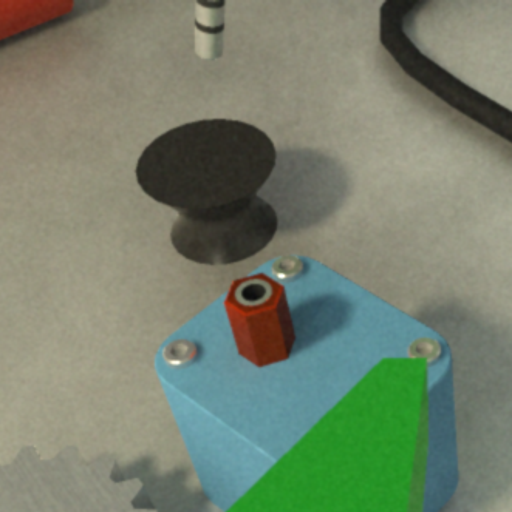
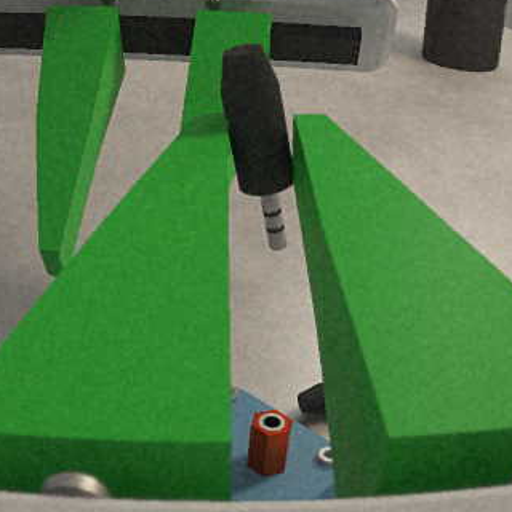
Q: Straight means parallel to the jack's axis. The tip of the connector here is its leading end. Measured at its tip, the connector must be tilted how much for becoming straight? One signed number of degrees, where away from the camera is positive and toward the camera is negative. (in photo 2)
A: -2°
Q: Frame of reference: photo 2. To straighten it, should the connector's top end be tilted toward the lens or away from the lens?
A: Away from the lens, 2 degrees.
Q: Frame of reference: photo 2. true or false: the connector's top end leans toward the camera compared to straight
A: true
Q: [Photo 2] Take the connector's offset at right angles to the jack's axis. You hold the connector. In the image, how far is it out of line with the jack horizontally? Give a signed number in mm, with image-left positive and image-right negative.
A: +2.4 mm
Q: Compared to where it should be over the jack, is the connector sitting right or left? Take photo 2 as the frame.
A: left
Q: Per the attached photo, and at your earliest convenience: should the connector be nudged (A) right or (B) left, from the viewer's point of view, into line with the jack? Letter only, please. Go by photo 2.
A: A
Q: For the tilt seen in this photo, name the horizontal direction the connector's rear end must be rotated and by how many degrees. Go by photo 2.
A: Right, 13°
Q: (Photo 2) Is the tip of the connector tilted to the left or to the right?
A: The tip is tilted to the right.
